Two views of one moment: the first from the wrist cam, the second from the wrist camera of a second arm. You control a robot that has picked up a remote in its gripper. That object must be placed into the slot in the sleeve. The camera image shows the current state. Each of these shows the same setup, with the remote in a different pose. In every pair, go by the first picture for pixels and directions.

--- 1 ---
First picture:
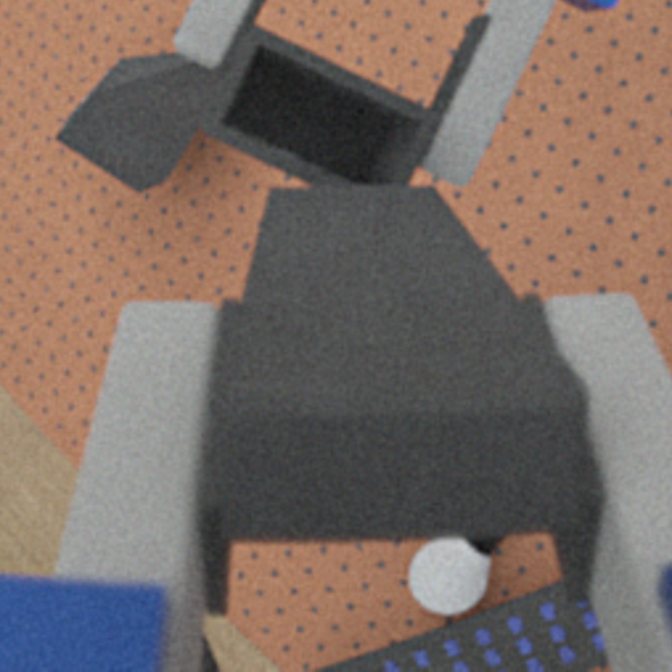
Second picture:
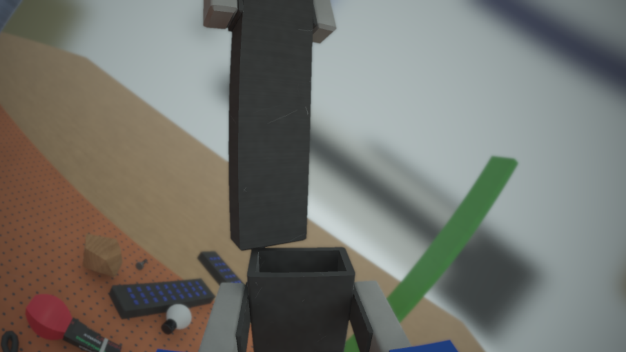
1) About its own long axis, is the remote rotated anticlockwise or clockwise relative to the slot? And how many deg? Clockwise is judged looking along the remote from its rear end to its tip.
26° anticlockwise
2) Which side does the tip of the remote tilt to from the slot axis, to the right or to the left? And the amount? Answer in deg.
3° right
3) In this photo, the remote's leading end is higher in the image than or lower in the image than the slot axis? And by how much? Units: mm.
18.4 mm lower
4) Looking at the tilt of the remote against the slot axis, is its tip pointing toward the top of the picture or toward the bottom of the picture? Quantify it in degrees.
4° up
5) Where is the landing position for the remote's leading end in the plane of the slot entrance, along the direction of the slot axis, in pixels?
(351, 218)

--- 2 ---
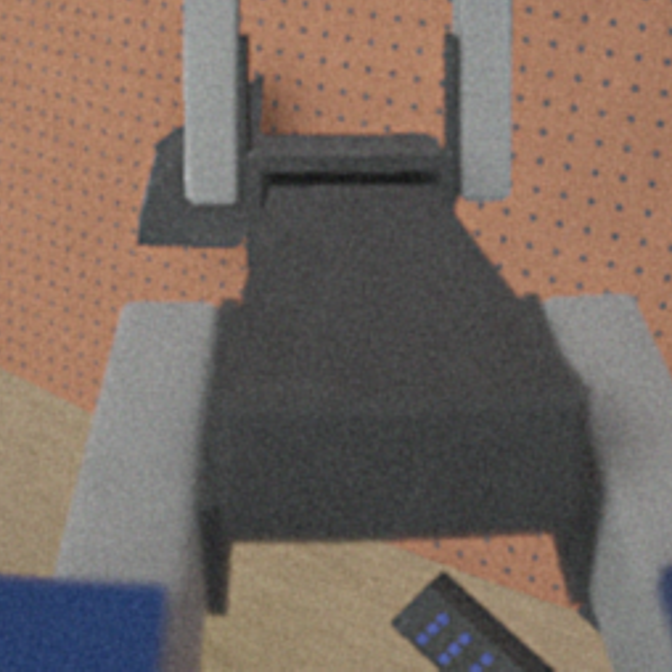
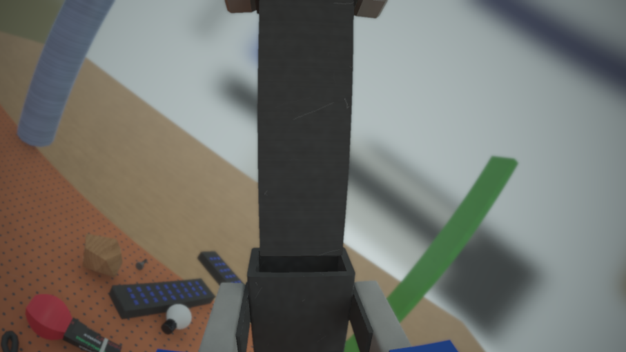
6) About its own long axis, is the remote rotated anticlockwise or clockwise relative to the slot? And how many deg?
0°
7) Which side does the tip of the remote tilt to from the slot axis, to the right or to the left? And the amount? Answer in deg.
0°
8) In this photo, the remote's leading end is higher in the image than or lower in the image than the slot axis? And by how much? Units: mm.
0.0 mm
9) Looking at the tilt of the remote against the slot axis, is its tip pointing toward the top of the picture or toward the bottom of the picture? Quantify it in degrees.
0°
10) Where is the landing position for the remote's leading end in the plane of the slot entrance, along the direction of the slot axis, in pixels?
(351, 215)

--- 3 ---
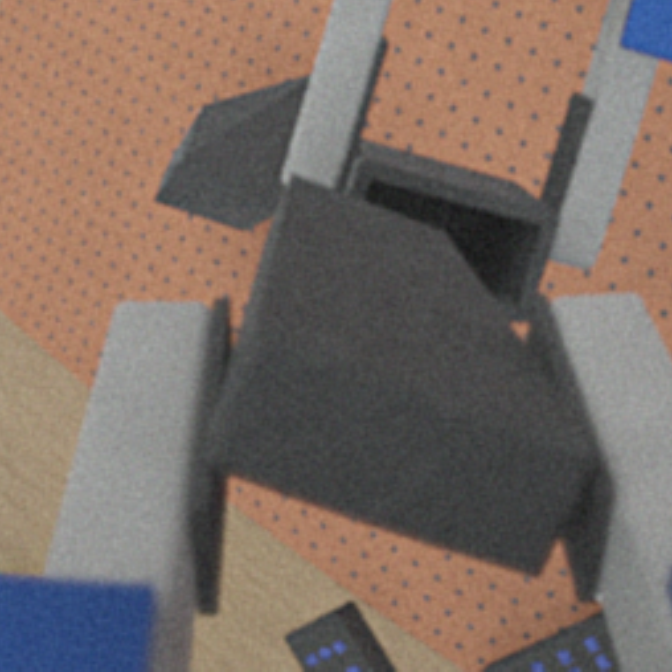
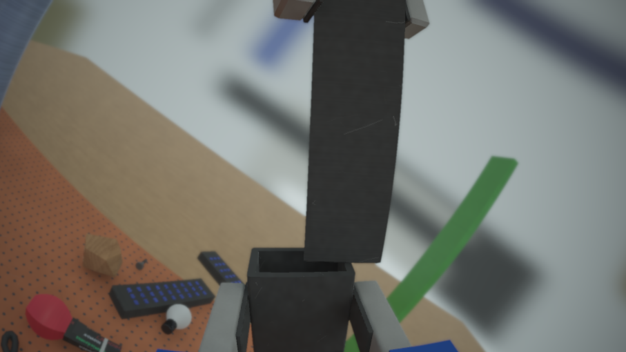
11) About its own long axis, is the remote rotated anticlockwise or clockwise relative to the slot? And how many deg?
5° clockwise
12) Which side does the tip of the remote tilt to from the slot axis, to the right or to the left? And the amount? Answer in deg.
0°
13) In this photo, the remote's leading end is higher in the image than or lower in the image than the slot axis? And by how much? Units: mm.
2.3 mm higher
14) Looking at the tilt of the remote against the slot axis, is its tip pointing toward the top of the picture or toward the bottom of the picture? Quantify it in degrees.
2° down
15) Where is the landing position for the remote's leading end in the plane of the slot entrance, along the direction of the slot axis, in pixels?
(354, 233)

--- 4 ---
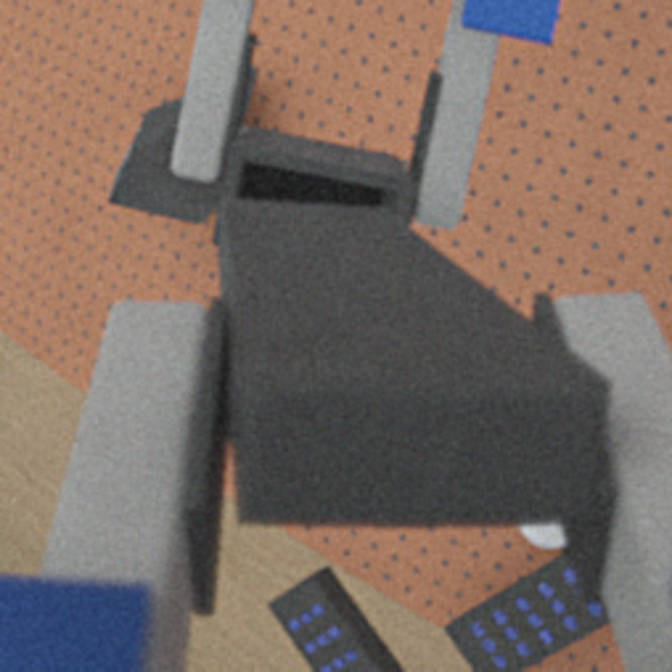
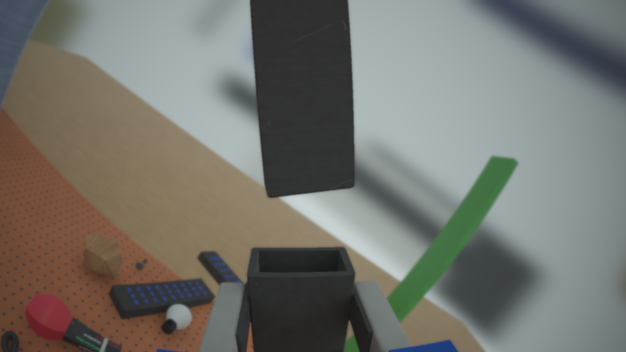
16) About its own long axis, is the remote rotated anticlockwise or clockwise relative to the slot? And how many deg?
7° anticlockwise
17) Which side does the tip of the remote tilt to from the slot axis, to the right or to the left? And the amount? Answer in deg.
5° left
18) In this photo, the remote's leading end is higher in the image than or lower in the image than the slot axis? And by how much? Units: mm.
0.6 mm higher
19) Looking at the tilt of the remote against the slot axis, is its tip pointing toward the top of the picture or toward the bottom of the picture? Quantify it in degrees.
2° down
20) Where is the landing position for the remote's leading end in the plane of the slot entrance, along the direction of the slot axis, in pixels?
(303, 211)
